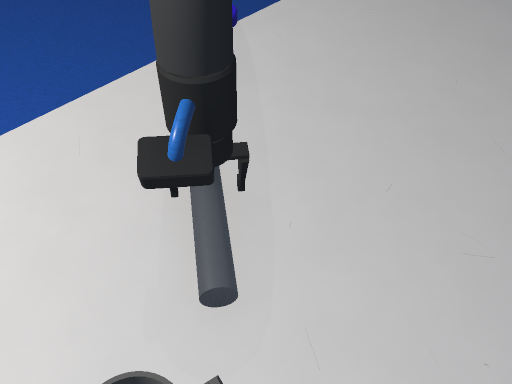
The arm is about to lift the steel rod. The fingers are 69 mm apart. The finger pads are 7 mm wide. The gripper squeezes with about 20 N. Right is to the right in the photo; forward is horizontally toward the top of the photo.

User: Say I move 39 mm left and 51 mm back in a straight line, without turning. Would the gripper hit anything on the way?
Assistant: Yes.
